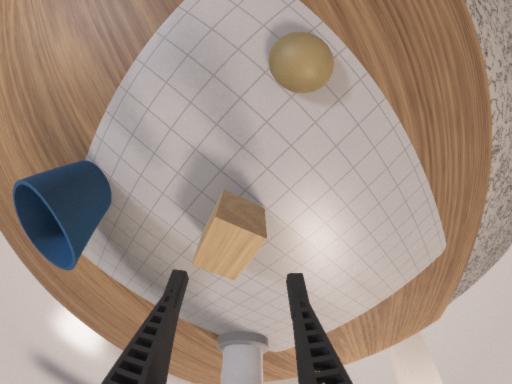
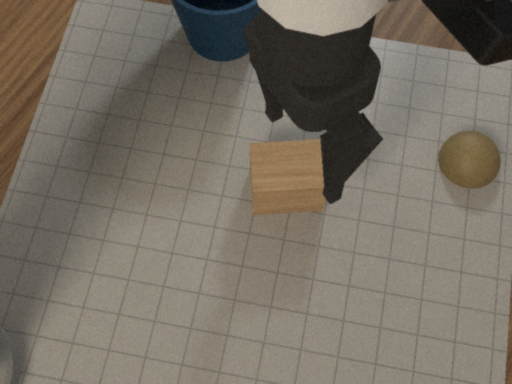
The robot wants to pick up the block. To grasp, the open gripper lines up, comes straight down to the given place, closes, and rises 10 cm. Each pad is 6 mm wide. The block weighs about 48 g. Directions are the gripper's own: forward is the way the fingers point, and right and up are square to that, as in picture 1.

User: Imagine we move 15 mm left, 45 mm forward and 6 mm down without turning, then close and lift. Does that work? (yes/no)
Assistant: yes

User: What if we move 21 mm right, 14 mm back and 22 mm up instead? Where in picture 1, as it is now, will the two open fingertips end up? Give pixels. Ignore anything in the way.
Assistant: (212, 270) and (333, 268)

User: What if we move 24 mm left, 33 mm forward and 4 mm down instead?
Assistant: (170, 244) and (248, 248)

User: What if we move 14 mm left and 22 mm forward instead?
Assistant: (177, 250) and (262, 253)

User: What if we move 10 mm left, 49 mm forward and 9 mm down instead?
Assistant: (193, 237) and (266, 239)
